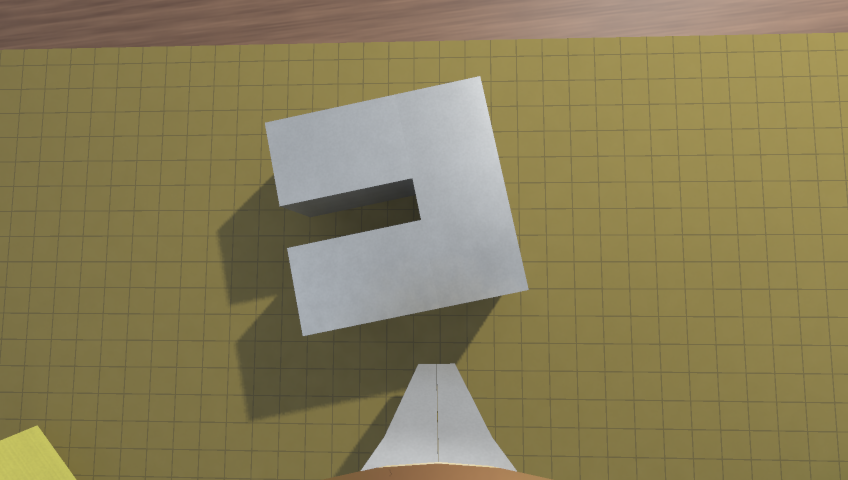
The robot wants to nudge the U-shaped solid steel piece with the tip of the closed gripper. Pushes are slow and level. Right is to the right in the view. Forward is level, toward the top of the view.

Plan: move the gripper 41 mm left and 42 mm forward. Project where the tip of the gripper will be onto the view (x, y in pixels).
(329, 257)

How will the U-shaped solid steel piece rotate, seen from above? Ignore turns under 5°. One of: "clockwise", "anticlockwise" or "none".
clockwise
